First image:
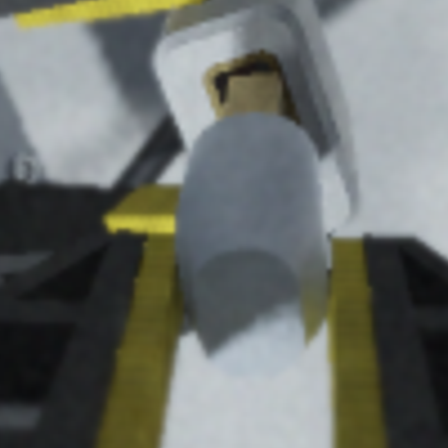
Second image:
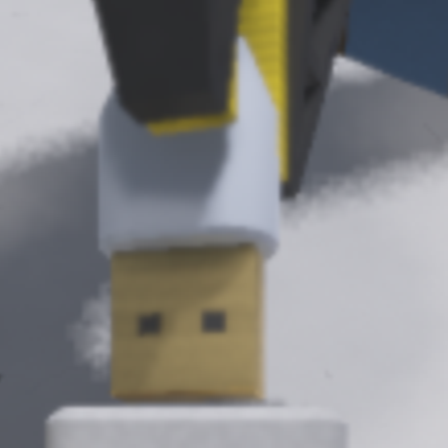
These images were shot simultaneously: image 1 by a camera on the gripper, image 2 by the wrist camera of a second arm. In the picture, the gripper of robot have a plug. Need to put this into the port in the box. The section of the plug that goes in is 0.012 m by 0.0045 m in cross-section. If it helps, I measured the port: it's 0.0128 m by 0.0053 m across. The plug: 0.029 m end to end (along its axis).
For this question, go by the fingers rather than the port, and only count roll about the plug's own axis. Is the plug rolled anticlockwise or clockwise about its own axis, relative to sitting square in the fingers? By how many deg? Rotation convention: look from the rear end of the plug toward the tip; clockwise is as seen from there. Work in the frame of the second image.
7° anticlockwise
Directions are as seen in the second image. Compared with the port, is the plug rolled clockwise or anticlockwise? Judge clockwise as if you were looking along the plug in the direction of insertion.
Clockwise
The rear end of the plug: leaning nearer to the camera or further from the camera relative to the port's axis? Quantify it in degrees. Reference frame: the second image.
0°
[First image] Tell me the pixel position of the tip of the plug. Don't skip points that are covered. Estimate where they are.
(262, 137)
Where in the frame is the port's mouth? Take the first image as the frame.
(262, 130)
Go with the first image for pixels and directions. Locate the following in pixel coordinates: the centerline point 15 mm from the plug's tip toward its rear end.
(256, 214)
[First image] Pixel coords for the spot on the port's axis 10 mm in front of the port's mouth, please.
(259, 178)
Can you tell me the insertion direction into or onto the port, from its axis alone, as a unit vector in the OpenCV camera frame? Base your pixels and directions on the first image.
[-0.02, -0.43, 0.90]
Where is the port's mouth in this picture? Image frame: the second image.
(189, 418)
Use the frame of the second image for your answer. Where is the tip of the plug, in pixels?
(188, 398)
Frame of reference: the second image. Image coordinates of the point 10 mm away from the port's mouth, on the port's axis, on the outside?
(189, 297)
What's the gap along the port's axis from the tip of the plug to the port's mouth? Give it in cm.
0.16 cm
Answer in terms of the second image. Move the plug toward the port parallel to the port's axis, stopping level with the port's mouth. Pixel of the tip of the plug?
(188, 418)
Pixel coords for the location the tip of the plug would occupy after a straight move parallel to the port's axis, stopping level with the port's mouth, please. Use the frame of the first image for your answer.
(262, 130)
